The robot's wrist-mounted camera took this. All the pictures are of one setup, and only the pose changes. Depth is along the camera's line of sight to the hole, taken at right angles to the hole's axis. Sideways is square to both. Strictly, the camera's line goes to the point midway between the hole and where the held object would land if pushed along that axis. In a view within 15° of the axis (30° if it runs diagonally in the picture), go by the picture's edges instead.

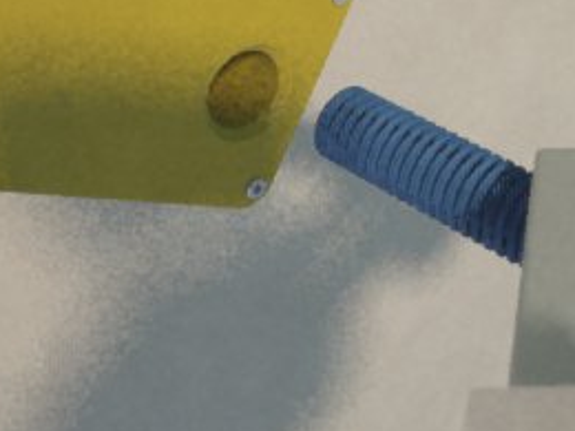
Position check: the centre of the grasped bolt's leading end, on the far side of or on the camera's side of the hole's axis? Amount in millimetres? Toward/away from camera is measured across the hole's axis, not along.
far side, 3.5 mm
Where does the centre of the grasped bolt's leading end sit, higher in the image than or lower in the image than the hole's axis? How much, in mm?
higher, 3.7 mm
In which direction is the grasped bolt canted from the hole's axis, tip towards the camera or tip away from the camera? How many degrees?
towards, 1°
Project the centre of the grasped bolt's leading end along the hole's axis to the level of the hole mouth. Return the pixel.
(271,83)

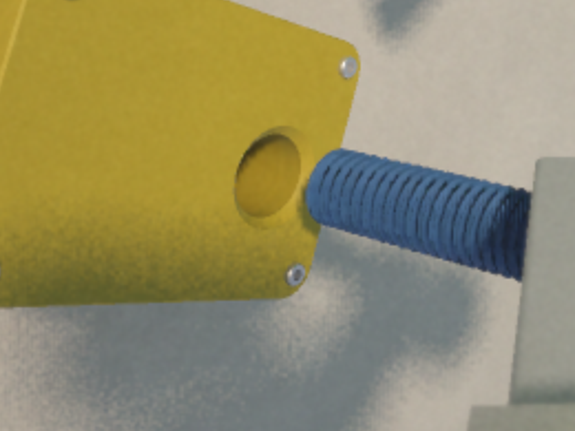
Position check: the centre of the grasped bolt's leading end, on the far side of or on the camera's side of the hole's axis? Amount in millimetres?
far side, 2.2 mm
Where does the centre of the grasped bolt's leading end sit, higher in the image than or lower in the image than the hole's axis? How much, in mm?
higher, 1.2 mm
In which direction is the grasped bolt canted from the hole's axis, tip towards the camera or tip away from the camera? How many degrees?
0°
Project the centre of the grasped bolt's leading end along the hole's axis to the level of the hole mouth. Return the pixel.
(285,173)

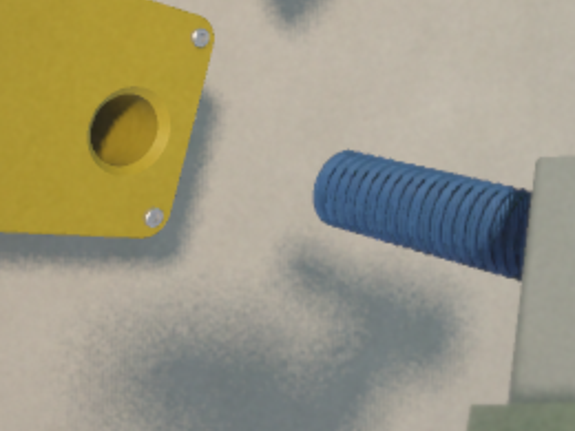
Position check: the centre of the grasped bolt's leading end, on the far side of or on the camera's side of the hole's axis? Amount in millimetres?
far side, 0.9 mm
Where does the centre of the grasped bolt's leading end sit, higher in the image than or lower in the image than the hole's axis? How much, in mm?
lower, 1.9 mm
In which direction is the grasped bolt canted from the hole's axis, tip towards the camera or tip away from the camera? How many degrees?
away, 2°
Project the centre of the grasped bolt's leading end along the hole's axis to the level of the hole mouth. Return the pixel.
(131,139)

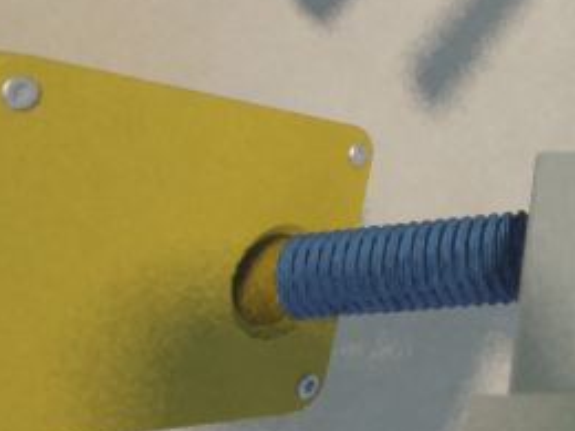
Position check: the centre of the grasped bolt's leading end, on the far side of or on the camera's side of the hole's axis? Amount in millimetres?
far side, 1.4 mm
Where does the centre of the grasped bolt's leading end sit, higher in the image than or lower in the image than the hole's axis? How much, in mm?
higher, 2.0 mm
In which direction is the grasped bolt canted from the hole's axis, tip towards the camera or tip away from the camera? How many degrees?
towards, 12°
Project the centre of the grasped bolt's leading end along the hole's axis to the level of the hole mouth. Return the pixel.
(288,273)

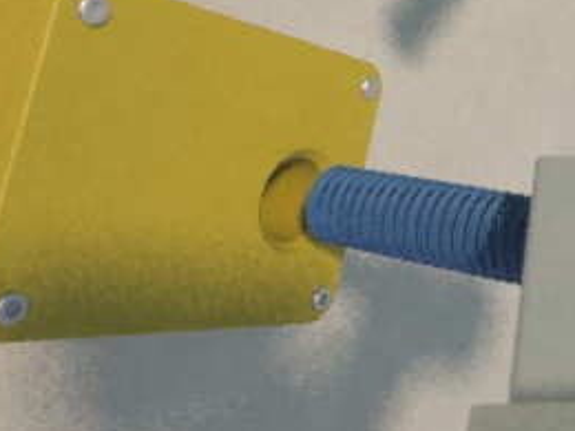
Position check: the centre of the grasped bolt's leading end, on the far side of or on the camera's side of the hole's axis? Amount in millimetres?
far side, 1.6 mm
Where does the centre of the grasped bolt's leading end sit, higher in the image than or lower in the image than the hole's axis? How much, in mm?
higher, 1.0 mm
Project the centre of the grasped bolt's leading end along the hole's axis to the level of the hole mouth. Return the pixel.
(307,197)

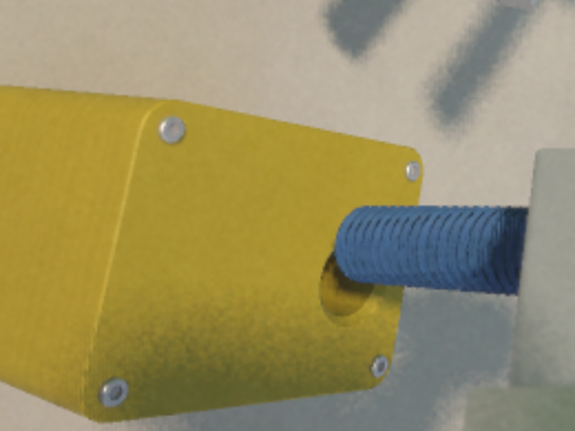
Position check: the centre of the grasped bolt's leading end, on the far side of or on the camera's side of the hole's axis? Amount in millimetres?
camera's side, 13.1 mm
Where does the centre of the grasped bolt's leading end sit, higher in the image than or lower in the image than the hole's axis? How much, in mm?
higher, 7.4 mm
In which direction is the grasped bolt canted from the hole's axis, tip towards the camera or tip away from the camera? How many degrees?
away, 7°
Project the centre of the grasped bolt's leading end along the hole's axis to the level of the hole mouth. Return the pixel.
(323,236)

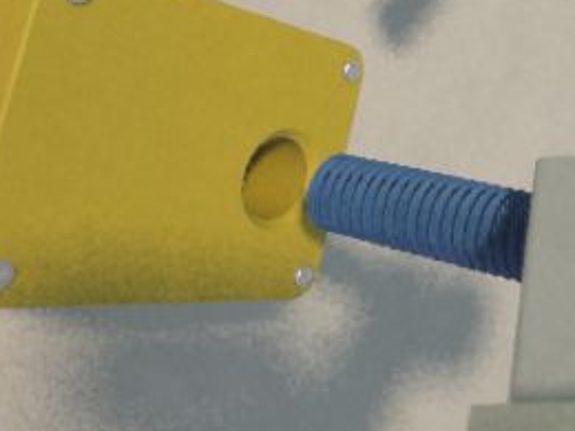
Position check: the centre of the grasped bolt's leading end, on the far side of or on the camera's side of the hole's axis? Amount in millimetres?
0.0 mm
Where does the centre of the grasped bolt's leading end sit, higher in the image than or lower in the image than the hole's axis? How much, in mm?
0.0 mm
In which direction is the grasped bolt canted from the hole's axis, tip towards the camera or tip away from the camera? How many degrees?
0°
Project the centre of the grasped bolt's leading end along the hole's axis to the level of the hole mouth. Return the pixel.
(283,179)

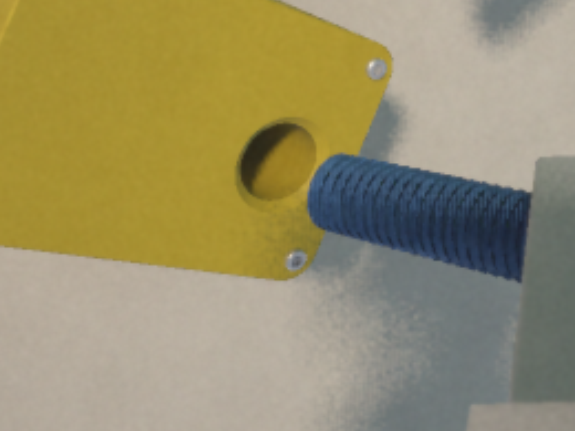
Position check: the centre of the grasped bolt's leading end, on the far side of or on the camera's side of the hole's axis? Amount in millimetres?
far side, 1.4 mm
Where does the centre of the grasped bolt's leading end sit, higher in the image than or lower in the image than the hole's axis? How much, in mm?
higher, 1.2 mm
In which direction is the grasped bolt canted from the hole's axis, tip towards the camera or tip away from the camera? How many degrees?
towards, 8°
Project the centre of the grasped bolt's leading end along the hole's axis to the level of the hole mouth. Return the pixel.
(292,163)
